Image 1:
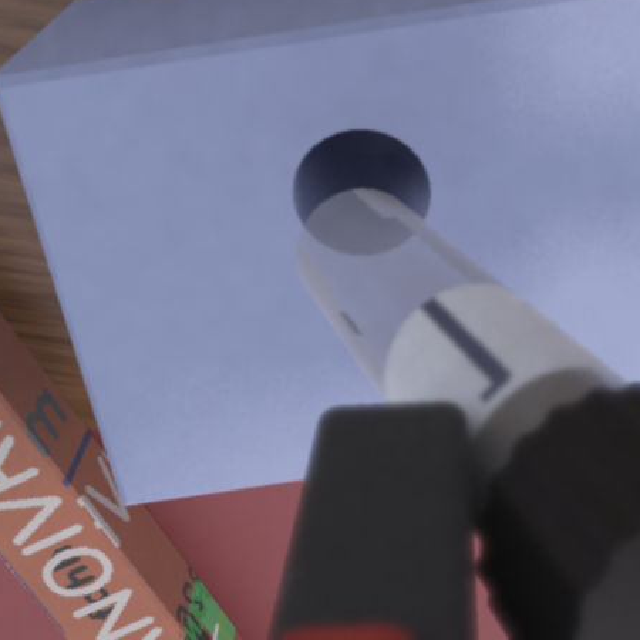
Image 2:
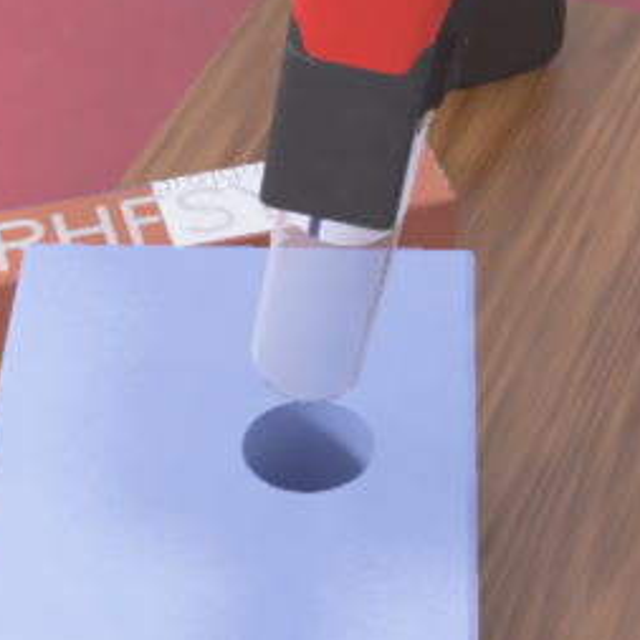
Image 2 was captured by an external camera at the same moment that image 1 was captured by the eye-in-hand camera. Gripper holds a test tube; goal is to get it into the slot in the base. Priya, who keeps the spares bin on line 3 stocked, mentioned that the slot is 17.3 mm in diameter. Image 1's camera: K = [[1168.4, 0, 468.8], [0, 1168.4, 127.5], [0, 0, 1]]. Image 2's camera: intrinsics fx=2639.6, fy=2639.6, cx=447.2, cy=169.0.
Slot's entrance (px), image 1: (361, 193)
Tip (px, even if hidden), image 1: (357, 249)
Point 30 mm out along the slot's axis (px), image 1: (347, 313)
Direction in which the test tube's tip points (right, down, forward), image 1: [-0.33, -0.16, 0.93]
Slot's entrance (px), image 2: (308, 445)
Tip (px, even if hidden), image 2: (307, 356)
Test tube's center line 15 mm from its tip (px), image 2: (321, 296)
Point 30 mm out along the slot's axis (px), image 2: (305, 268)
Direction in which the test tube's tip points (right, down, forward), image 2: [-0.15, 0.55, 0.82]
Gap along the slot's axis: 15.8 mm
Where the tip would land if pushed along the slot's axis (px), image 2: (309, 447)
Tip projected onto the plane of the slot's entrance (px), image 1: (364, 192)
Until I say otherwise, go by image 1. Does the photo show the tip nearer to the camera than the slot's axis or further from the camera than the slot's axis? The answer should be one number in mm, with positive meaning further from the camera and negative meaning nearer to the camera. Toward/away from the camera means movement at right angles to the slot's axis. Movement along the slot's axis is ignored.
-0.2
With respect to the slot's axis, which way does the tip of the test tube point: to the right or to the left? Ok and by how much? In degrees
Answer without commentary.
15° left
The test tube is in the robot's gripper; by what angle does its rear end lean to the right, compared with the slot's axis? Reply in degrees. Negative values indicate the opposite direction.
15
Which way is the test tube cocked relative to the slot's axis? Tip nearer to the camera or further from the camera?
Further
